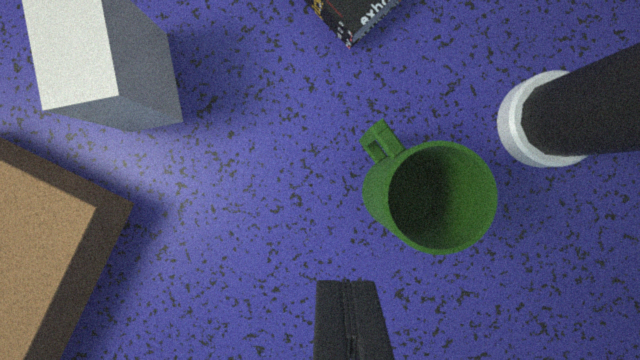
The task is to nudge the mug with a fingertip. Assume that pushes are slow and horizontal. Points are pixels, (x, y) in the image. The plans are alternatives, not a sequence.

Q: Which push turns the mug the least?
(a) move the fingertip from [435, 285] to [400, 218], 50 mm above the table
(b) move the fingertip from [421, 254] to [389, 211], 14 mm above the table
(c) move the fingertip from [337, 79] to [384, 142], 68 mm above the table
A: (c)
